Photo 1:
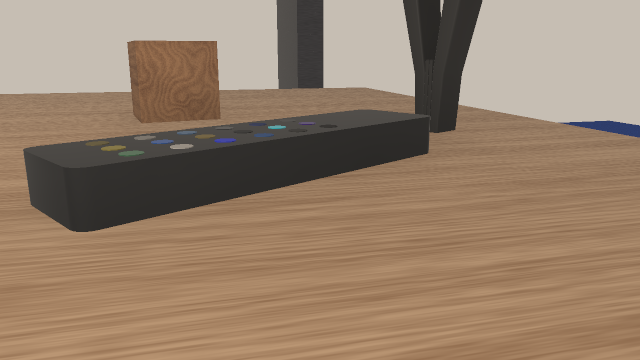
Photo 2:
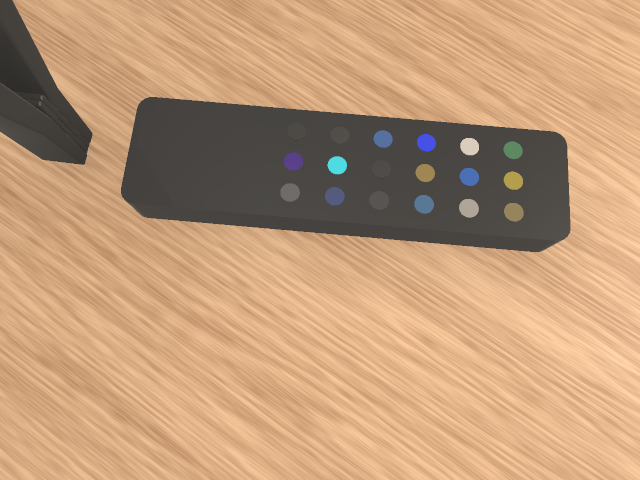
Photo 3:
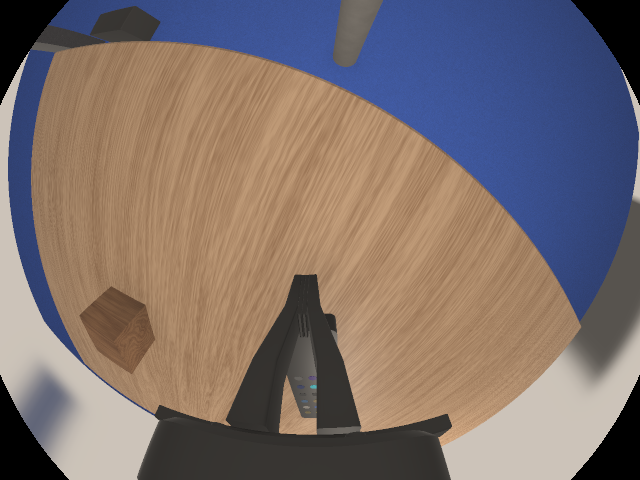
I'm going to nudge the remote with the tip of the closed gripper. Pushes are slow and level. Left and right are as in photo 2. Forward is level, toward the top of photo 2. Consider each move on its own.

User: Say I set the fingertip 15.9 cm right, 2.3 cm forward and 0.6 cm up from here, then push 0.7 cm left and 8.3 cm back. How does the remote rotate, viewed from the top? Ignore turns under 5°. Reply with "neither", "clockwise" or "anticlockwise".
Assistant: clockwise

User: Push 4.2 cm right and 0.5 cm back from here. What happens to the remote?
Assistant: It slides along with almost no turn.

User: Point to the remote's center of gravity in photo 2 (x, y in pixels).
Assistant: (346, 175)

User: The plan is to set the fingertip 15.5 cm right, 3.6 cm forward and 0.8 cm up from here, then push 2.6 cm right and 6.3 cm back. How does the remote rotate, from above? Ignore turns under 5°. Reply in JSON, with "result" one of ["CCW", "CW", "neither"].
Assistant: {"result": "CW"}

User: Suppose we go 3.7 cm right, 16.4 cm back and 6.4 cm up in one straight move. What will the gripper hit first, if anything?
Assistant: Nothing

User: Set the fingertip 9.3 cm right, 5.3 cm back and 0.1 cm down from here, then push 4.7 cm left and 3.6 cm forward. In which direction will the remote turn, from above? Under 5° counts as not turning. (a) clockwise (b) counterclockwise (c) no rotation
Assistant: a

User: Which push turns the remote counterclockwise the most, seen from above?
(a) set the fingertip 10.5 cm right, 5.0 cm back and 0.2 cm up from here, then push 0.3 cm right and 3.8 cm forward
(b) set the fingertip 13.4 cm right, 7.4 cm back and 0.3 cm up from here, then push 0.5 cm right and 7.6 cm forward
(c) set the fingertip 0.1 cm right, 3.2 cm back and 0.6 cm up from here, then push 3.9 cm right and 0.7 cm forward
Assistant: (b)

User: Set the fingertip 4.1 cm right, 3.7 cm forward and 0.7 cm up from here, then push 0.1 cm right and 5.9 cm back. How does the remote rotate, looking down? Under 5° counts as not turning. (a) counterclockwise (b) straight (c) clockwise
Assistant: a

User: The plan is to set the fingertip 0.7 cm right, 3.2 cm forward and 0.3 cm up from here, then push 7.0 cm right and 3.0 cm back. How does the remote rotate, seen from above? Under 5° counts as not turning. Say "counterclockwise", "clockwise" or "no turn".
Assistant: counterclockwise

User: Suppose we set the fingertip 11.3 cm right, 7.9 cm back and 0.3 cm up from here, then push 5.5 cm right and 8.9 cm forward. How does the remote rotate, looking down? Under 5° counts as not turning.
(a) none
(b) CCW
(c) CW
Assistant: b
